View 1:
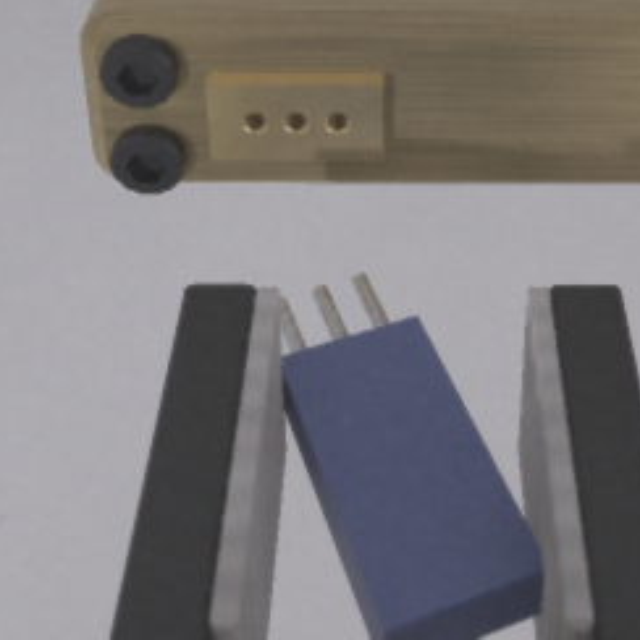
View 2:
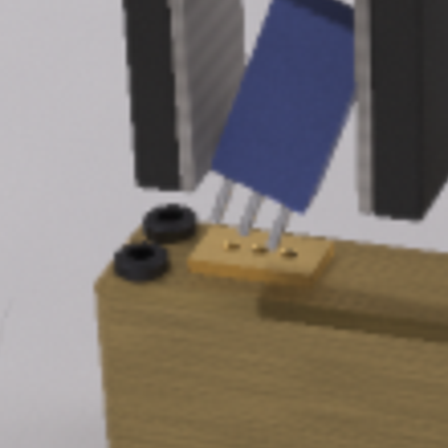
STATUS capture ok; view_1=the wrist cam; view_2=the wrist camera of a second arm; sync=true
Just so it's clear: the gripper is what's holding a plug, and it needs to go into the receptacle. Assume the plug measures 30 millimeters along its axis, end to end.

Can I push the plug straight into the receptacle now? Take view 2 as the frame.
Not yet. Tilt the plug's back end 19° to the left and 10° further from the camera, pivoting on its leading end. Move the plug 1.8 mm to the right and 10.9 mm further from the camera. Then push it straight in.

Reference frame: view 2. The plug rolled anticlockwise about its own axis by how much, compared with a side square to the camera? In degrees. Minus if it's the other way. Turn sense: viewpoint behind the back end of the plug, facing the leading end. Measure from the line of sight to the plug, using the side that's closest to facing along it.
-8

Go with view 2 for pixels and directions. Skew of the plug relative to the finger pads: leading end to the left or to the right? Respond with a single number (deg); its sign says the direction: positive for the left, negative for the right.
+22

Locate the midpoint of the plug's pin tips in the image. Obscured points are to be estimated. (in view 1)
[319, 290]

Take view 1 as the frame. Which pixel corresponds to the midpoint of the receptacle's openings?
[296, 123]

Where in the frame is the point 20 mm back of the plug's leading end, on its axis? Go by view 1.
[409, 490]

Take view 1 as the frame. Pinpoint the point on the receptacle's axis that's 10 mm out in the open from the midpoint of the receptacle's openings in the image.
[286, 201]

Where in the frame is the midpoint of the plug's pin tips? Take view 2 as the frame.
[243, 233]

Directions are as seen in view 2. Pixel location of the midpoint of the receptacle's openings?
[260, 250]

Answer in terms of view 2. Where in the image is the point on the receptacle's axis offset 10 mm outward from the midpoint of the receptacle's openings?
[257, 171]

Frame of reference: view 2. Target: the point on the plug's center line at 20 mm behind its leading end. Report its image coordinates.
[299, 88]

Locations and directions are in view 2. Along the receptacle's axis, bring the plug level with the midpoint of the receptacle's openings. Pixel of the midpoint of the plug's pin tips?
[246, 298]

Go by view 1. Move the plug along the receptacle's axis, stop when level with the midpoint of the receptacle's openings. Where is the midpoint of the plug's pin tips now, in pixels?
[325, 222]

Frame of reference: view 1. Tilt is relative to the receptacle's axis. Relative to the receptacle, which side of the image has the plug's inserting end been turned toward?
Left

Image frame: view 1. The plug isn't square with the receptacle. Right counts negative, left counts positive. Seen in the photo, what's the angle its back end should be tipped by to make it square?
22°
